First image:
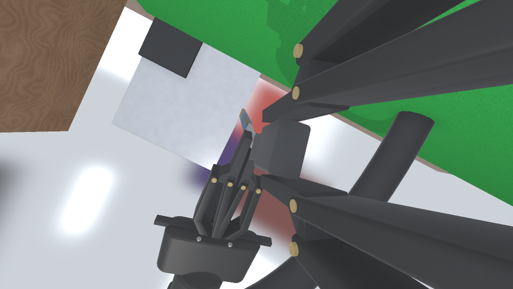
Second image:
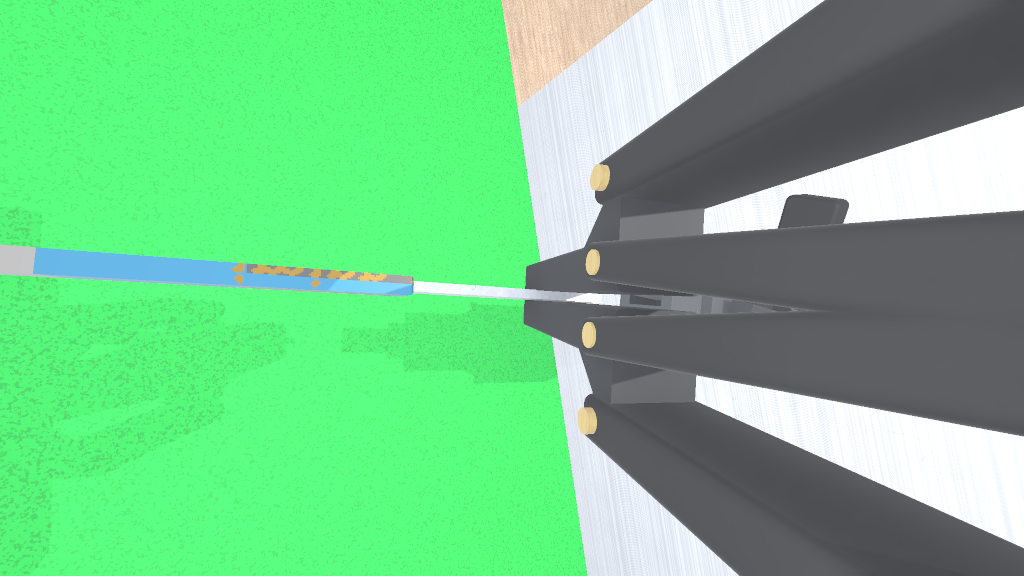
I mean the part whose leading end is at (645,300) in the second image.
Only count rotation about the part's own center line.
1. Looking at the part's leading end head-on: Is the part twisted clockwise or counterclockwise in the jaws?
Counterclockwise
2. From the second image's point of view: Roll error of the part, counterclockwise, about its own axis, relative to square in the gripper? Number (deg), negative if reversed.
13
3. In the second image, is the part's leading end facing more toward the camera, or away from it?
Toward
